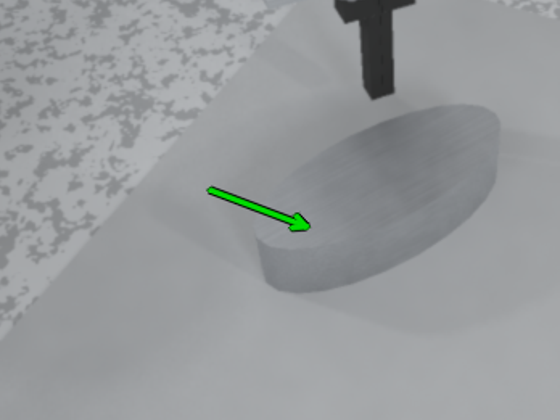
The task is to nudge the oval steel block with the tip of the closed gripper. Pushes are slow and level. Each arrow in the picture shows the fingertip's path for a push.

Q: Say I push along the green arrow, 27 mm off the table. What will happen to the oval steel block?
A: It slides, and turns counterclockwise by about 20° (seen from above).
